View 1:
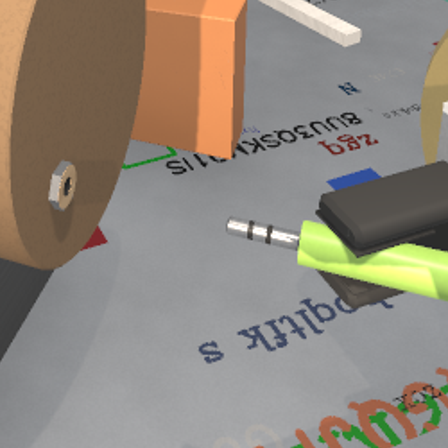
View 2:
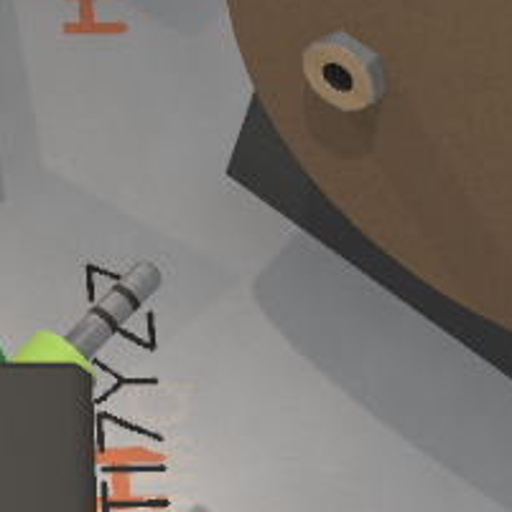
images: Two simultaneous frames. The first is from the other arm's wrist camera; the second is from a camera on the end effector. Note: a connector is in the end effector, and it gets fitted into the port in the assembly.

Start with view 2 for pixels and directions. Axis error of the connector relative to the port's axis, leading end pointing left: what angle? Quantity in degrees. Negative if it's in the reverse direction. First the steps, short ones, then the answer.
Leading end at (151, 270)
10 mm back along its center line: (91, 333)
If it were straight, that would be at (91, 333)
The difference has a component of 0.2 px left
At about 9.61 px/mm, that's 0.2 / 9.61 = 0.0 mm
Its rear end leans asin(0.0 / 10) = 0° that way
Answer: 0
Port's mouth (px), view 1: (67, 186)
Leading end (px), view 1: (227, 224)
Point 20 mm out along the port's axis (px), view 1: (158, 208)
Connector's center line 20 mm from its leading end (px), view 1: (334, 250)
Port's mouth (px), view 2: (337, 77)
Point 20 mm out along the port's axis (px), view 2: (231, 187)
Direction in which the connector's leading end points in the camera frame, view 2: [0.67, -0.68, 0.31]
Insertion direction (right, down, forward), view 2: [0.67, -0.68, 0.31]
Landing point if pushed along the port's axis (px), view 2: (337, 76)
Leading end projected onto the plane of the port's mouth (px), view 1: (67, 186)
